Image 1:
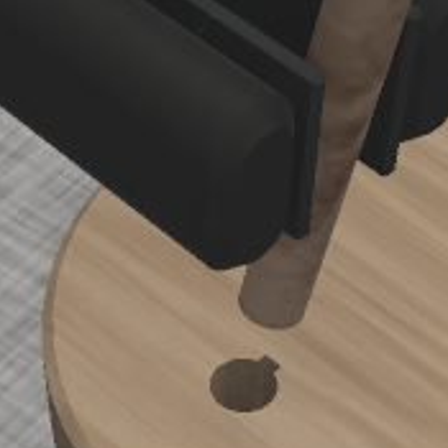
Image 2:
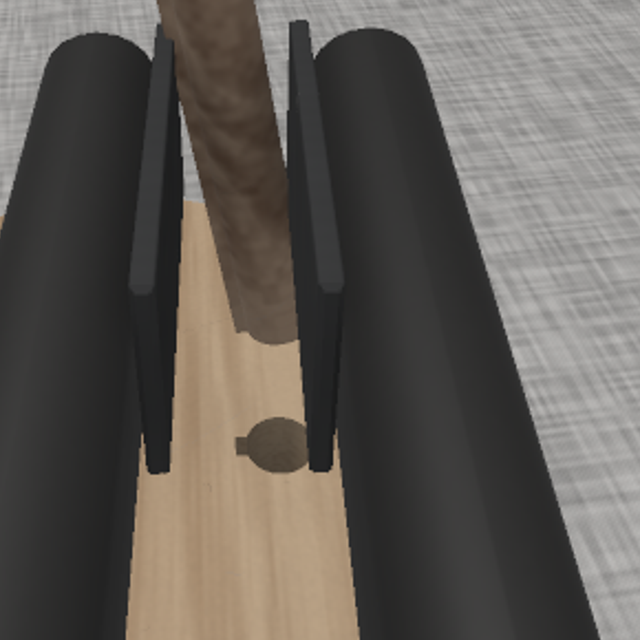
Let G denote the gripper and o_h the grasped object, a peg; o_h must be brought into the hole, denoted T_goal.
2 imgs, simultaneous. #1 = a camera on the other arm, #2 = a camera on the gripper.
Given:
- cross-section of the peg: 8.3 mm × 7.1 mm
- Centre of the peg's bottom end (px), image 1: (271, 304)
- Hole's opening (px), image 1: (243, 385)
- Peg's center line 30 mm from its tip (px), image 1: (345, 68)
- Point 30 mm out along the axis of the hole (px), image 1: (255, 198)
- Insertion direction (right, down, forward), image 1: [0.02, 0.54, 0.84]
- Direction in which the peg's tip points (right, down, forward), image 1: [-0.15, 0.59, 0.79]
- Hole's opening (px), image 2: (279, 444)
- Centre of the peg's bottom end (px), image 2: (279, 321)
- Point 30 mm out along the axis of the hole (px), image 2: (284, 246)
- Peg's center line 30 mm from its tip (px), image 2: (228, 75)
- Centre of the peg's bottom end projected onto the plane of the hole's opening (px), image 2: (277, 422)
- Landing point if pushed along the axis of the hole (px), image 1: (263, 400)

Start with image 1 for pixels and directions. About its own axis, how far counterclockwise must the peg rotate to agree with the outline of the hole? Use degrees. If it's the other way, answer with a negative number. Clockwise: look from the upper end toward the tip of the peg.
2

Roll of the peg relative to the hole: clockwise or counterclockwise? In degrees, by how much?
Clockwise, 2 degrees

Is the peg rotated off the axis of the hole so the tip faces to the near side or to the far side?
Near side

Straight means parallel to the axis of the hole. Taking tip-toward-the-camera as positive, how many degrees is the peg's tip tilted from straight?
5 degrees

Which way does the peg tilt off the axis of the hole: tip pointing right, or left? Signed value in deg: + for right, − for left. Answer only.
-9

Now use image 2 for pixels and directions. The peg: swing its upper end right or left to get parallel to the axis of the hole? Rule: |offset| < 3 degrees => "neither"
Right
